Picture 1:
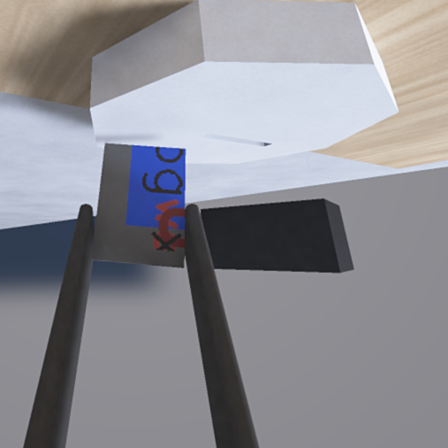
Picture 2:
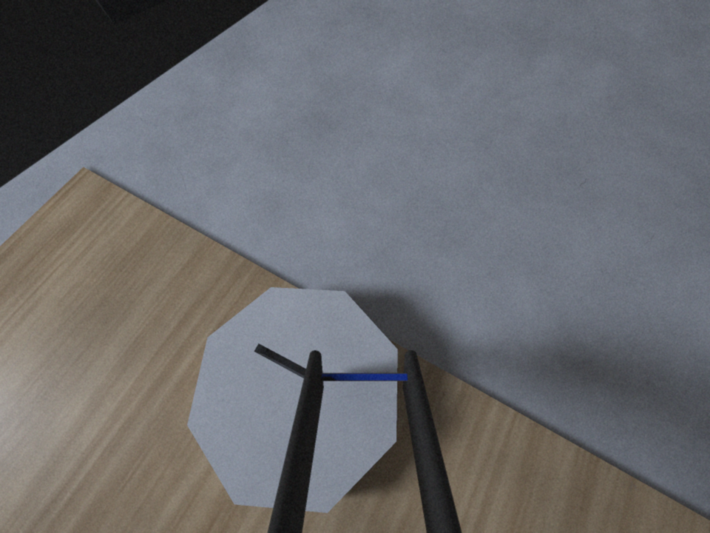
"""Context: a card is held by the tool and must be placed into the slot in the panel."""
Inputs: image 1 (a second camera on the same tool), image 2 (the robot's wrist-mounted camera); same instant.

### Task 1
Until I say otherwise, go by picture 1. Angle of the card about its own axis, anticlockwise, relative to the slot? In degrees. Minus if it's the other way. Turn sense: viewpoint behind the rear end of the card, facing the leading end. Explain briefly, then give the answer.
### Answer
Across its leading end, its midline runs from (105, 143) to (185, 149)
Matched to the slot, that would run from (107, 138) to (179, 154)
So it's rolled about 26° anticlockwise
Final answer: +26
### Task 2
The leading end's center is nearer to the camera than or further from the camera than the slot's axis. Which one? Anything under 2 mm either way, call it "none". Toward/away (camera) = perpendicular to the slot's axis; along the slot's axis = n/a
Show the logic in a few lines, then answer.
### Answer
Picture 1: leading end at (145, 146), slot at (238, 140)
Picture 2: leading end at (357, 375), slot at (283, 361)
Let g be the gap along the axis, d the offset away from picture 1's camera, and s the offset to the right in picture 1
s ≈ -28.2 mm
In picture 1 it looks -0.8 mm out along the axis: 0.96 g + 0.28 d + 0.04 s = -0.8
In picture 2 it looks -1.4 mm across the axis (down is positive): -0.93 d + 0.38 s = -1.4
Solving: g = 3.3 mm, d = -10.0 mm
Final answer: nearer
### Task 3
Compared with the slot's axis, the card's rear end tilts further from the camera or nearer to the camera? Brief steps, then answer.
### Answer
If it were straight, the card would be seen about 74° from end-on
It's seen about 72° from end-on
Its rear end leans 74 - 72 = 2° nearer to the camera, so its leading end points further from the camera
Final answer: nearer
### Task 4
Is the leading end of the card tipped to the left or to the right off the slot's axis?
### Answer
right
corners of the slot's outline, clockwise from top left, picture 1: (201, 136), (208, 133), (272, 143), (264, 146)
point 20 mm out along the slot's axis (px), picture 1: (246, 206)
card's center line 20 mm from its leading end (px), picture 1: (140, 216)
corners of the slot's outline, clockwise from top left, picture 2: (258, 343), (313, 372), (309, 381), (253, 351)
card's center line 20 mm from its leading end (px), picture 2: (361, 376)
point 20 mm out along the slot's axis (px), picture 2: (268, 358)
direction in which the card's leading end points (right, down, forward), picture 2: [-0.05, 0.33, 0.94]
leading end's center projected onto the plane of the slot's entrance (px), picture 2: (358, 375)
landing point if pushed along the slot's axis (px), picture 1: (144, 136)
